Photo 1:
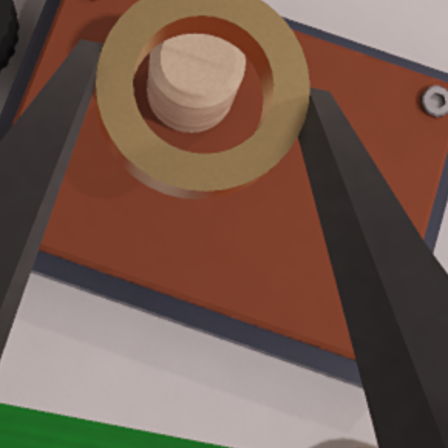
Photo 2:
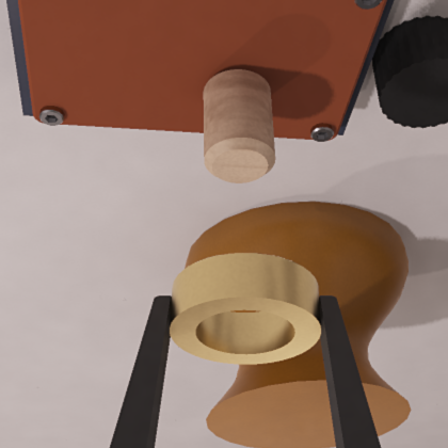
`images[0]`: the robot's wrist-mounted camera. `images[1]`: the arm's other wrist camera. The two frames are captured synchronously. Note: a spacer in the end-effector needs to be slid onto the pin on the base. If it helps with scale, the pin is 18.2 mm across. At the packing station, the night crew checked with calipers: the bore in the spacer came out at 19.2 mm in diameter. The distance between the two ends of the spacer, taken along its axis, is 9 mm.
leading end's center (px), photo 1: [197, 98]
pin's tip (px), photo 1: [198, 58]
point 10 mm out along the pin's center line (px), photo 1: [201, 43]
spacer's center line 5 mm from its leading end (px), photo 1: [200, 90]
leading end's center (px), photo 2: [245, 290]
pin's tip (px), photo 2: [240, 166]
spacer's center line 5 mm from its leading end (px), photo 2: [245, 312]
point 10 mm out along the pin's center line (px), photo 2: [241, 199]
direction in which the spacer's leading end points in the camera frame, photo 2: [0.00, -0.82, 0.57]
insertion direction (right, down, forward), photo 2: [-0.04, -0.83, 0.56]
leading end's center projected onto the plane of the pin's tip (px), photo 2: [238, 117]
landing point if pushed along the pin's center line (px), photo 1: [181, 154]
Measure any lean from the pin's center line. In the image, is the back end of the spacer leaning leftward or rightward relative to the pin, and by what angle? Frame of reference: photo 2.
Leftward, 2°
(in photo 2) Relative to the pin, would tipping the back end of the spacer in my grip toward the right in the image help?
Yes
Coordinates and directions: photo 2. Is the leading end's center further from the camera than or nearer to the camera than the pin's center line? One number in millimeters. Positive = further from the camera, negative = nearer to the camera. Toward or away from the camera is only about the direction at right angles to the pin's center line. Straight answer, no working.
-19
